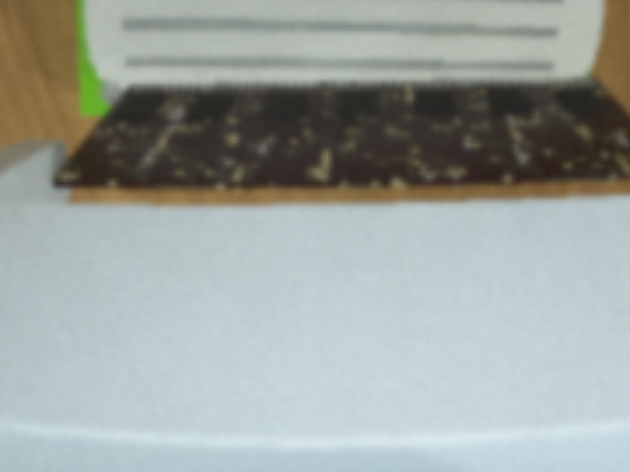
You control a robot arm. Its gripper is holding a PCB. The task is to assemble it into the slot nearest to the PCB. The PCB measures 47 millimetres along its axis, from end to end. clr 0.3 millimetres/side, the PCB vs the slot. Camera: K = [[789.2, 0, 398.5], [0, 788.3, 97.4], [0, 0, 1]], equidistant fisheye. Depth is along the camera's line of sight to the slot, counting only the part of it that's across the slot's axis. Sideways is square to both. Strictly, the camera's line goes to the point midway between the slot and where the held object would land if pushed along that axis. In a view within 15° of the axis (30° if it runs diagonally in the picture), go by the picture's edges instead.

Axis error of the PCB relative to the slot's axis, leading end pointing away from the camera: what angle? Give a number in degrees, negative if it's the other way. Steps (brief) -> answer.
Leading end at (363,83)
30 mm back along its center line: (364,139)
If it were straight, that would be at (395,139)
The difference has a component of 14.5 px toward the camera
At about 5.32 px/mm, that's 14.5 / 5.32 = 2.7 mm
Its tail end leans asin(2.7 / 30) = 5° that way, so its leading end points away from the camera
So: +5
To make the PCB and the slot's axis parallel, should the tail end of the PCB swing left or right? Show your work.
Leading end at (363,83)
30 mm back along its center line: (364,139)
If it were straight, that would be at (395,139)
The difference has a component of 27.5 px left
At about 5.89 px/mm, that's 27.5 / 5.89 = 4.7 mm
Its tail end leans asin(4.7 / 30) = 9° that way, so its leading end points right
So: Right
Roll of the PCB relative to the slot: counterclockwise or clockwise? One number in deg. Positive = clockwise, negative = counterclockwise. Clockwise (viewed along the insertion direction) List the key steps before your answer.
Across its leading end, its midline runs from (141,87) to (584,80)
Matched to the slot, that would run from (140,70) to (582,98)
So it's rolled about 5° counterclockwise
So: -5
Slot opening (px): (350,64)
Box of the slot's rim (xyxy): [134, 58, 547, 71]
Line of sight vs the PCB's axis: 18°
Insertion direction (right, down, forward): [-0.23, -0.33, 0.92]
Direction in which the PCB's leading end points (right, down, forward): [-0.05, -0.33, 0.94]
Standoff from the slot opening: 13.9 mm
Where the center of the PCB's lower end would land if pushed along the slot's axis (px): (351,64)
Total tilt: 10°
